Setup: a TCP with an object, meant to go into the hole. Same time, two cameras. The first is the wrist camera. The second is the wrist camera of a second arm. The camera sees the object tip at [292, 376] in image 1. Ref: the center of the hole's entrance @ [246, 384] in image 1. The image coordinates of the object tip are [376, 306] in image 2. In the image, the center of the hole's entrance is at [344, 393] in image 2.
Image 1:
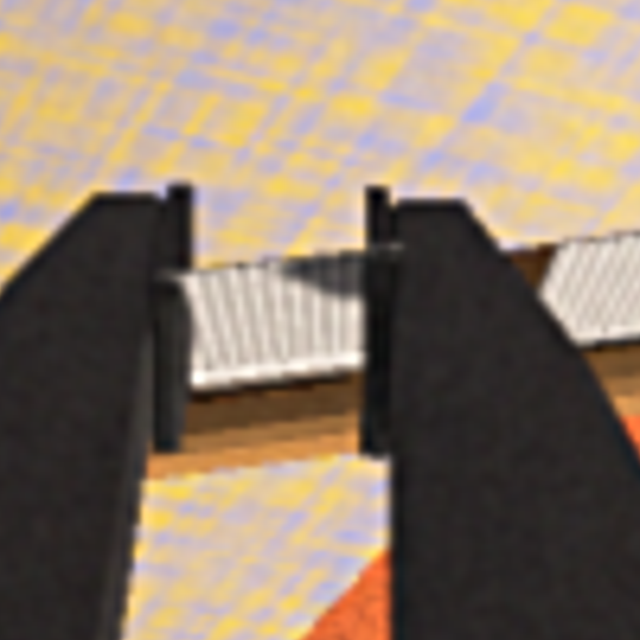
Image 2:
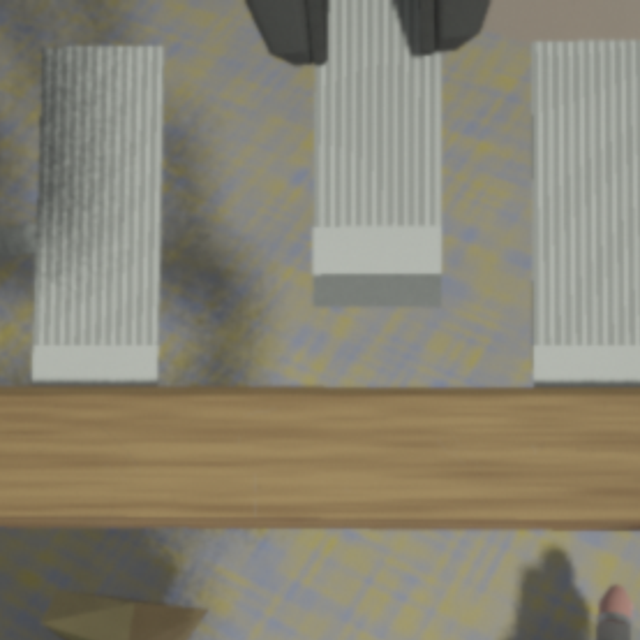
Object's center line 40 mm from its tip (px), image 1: [281, 286]
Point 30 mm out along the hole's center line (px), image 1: [232, 324]
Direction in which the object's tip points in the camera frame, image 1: [-0.01, 0.34, 0.94]
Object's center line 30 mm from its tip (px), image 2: [377, 71]
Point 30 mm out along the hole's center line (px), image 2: [345, 158]
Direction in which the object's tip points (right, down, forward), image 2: [-0.01, 1.00, -0.07]
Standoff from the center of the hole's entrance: 10.6 mm
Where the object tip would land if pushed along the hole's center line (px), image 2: [376, 390]
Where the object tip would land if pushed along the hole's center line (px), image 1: [294, 395]
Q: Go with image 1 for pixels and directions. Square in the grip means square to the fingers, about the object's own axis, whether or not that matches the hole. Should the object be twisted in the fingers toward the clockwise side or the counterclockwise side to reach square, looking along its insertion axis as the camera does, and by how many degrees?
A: the clockwise side, 8.2 degrees
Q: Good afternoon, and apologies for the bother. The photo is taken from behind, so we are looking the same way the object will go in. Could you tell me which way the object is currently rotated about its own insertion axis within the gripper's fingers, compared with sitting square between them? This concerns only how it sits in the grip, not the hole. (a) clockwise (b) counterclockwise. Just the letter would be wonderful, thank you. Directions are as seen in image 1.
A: b
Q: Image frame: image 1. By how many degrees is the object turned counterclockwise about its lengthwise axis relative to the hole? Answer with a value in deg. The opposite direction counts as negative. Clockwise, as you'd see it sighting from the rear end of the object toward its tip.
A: -0.3
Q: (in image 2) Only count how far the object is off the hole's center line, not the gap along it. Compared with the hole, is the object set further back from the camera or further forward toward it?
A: Further forward
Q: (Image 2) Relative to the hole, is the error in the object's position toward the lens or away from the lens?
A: Toward the lens
